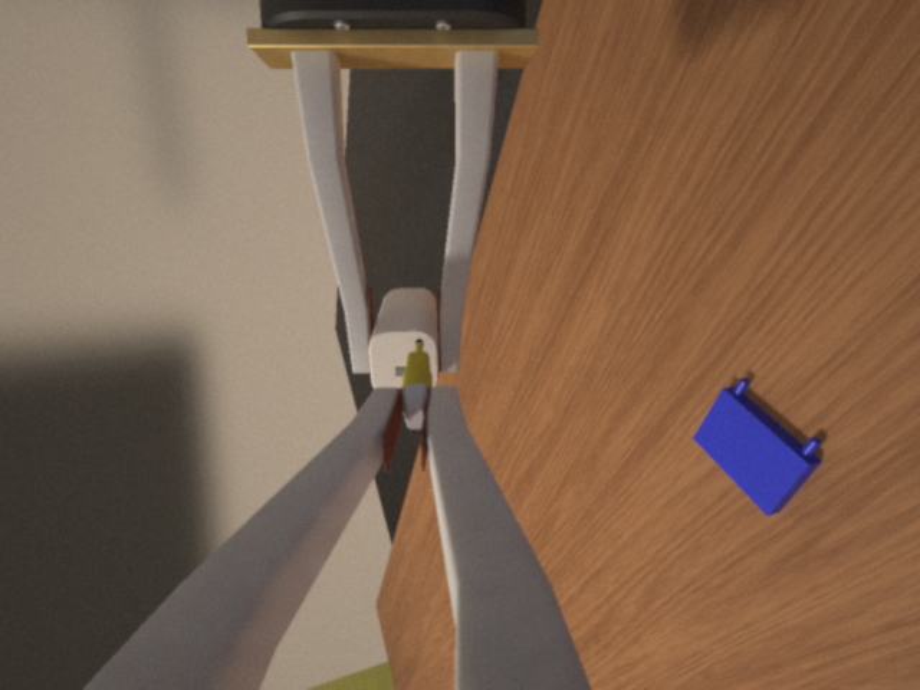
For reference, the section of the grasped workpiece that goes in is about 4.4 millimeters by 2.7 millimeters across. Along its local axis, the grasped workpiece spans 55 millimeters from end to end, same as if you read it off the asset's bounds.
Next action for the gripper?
It's lined up and straight, so guide it straight in.
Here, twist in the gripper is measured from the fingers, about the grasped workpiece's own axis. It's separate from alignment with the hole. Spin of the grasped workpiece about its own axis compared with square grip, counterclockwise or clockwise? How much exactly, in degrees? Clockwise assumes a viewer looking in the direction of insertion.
Unclear from this view: probably between 10.0° clockwise and 21.0° counterclockwise. I'd look again from closer, or from another side.
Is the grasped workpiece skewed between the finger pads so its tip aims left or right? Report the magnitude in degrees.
left, 2.9°
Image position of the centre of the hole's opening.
[419, 344]
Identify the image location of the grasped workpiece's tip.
[419, 347]
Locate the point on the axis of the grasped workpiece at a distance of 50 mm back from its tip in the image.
[415, 411]
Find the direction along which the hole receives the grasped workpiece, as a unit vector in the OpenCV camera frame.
[-0.04, -0.35, 0.94]
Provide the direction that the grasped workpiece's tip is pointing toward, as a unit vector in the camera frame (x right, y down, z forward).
[-0.04, -0.35, 0.94]
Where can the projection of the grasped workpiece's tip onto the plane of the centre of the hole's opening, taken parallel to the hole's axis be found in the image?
[419, 344]
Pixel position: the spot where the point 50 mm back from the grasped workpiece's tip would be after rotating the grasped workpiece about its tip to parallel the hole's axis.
[415, 410]
